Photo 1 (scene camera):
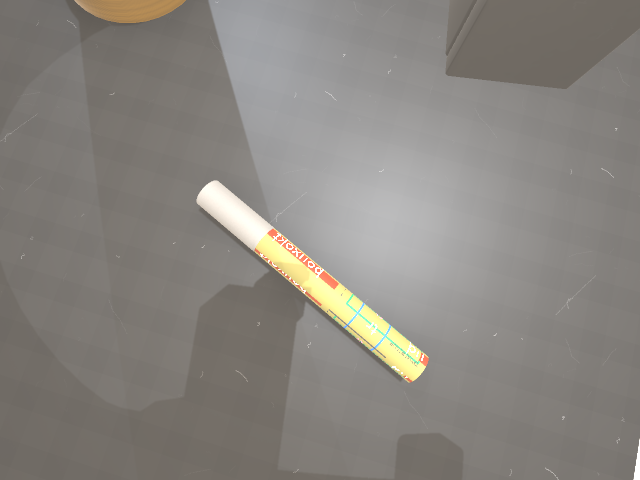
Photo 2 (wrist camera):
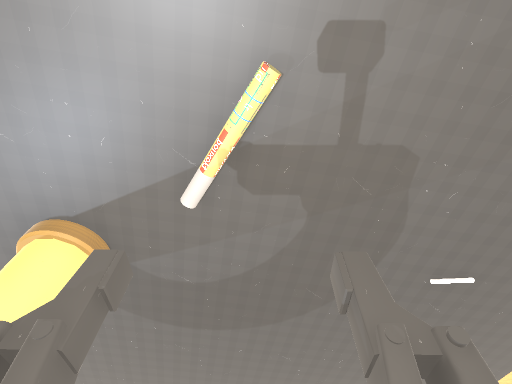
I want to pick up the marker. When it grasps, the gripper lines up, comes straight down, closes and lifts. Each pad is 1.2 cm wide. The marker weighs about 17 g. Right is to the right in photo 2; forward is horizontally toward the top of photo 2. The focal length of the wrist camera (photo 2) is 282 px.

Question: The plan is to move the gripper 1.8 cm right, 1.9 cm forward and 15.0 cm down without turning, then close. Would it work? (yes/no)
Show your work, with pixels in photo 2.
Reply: Open fingertips: [224, 92] and [317, 92]
Their height above the table: 0.5 cm
Way in: clear.
The fingers overlap it by 1.1 cm from their tips.
Width at the pads: 2.8 cm
Once gripped, the pads press on it head-on.
Weight: about 17 g
Center of mass: [224, 144], 4.9 cm horizontally from the middle of where it's gripped
The pads can hold that.
Answer: yes
